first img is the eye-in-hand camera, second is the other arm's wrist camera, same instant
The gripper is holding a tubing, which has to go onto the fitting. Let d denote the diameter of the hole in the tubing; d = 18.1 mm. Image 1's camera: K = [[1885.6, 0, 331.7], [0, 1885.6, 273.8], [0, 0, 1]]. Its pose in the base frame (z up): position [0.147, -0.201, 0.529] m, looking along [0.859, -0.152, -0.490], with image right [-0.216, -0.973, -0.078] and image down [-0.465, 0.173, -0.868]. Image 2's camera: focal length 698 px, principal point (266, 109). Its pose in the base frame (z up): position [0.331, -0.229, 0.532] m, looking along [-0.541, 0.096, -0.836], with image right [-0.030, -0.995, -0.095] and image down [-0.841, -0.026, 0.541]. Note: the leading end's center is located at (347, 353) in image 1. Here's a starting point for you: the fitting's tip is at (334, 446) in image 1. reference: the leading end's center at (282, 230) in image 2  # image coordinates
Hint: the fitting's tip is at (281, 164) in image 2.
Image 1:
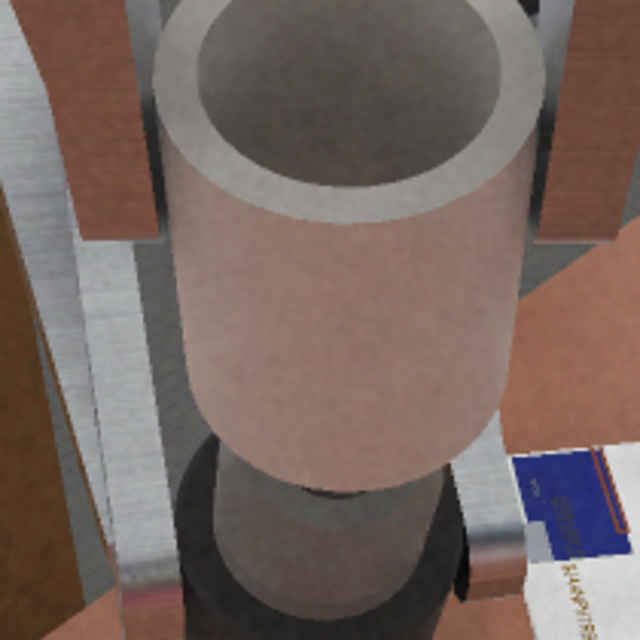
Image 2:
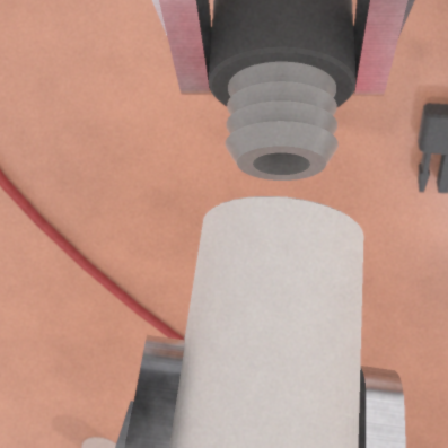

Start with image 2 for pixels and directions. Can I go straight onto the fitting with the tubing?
Not yet. Swing the tubing's tail end 5° right and 5° farther from the camera, pivoting on its leading end. Shift the tubing 2 mm farther from the camera. Then slide it straight on.

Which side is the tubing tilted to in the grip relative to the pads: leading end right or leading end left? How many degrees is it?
0°
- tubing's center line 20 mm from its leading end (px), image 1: (348, 178)
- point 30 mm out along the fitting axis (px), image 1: (378, 234)
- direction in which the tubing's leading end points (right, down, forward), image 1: [0.00, 0.59, 0.81]
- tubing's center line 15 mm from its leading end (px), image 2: (273, 335)
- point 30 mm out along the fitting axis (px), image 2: (279, 369)
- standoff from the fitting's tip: 11 mm
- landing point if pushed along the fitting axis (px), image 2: (283, 159)
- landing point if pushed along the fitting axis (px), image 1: (333, 423)
